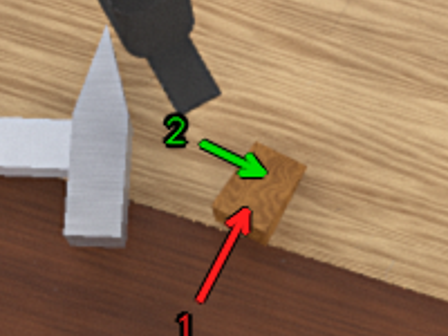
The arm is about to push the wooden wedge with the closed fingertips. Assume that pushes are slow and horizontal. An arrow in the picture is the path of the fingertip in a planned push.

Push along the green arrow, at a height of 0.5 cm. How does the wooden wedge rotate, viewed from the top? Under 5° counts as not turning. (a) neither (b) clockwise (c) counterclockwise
b
